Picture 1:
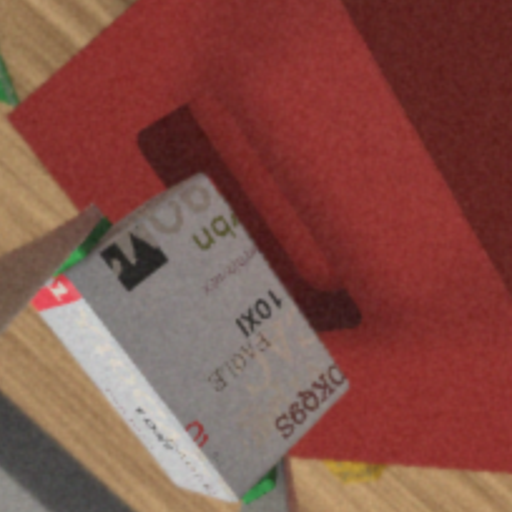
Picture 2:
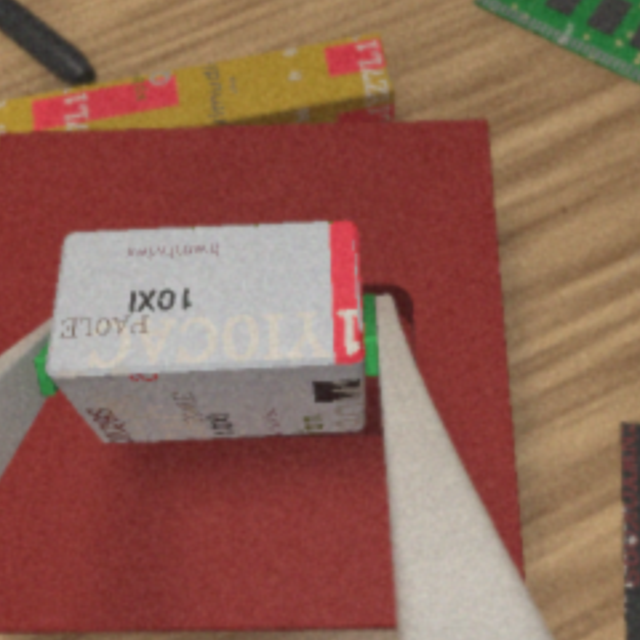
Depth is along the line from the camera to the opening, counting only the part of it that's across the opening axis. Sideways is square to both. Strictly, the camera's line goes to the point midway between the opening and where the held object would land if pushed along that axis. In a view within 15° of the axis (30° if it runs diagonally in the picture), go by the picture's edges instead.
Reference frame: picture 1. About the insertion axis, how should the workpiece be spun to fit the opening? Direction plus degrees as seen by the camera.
CW 3°
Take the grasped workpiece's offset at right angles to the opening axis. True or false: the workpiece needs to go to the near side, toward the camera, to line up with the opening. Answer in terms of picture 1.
False
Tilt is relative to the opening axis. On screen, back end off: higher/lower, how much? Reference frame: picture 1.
Higher, 4°
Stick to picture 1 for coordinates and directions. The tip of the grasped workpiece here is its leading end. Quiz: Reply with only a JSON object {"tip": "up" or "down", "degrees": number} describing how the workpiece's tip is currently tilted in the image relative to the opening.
{"tip": "down", "degrees": 4}
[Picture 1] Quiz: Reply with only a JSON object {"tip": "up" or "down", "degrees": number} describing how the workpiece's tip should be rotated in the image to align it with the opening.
{"tip": "up", "degrees": 4}
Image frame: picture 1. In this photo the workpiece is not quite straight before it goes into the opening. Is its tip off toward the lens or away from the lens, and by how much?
Toward the lens, 6°
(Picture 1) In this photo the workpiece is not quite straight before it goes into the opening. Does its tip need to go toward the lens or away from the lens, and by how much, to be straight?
Away from the lens, 6°
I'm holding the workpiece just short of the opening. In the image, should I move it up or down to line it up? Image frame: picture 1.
up
